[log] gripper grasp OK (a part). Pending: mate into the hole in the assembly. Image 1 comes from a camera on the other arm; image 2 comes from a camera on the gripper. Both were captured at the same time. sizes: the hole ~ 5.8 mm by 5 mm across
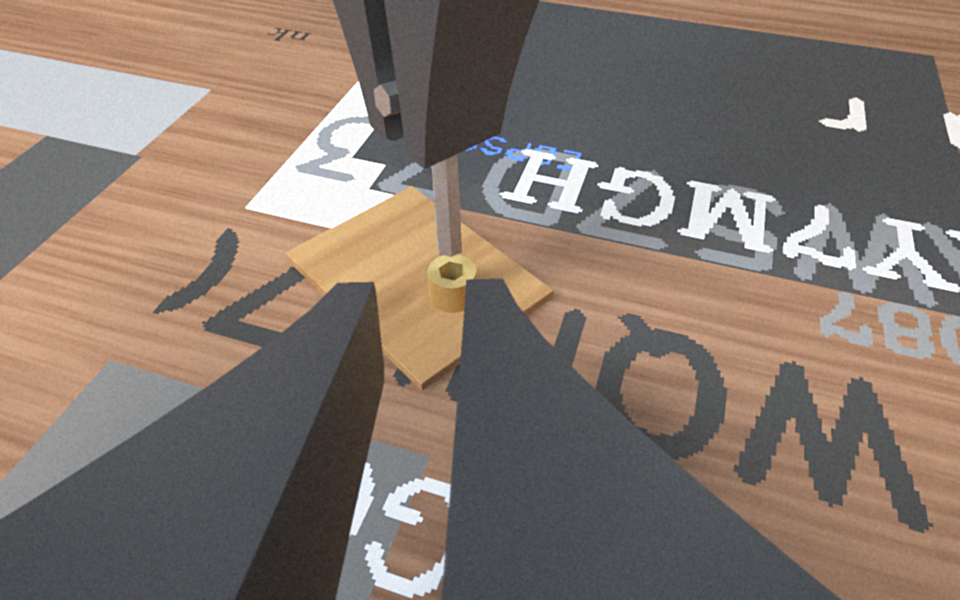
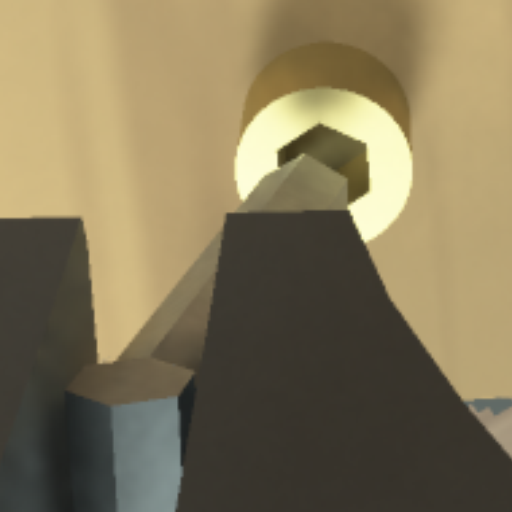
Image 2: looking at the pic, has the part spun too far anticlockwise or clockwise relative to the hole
clockwise
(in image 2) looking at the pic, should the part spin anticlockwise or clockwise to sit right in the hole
anticlockwise
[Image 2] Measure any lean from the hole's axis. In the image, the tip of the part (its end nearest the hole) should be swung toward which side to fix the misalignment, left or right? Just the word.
left
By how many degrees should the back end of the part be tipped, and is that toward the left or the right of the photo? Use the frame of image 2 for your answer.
11°, toward the right.
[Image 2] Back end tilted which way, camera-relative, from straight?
Toward the camera.
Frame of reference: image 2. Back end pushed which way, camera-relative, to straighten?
Away from the camera.
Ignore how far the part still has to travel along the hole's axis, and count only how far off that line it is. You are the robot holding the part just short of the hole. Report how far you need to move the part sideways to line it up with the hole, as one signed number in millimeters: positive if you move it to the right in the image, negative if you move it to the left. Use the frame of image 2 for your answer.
+0.8 mm
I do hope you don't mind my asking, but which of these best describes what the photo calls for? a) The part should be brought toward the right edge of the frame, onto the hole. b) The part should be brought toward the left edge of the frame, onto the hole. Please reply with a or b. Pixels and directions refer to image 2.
a
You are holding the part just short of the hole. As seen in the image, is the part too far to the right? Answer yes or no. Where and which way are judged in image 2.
No
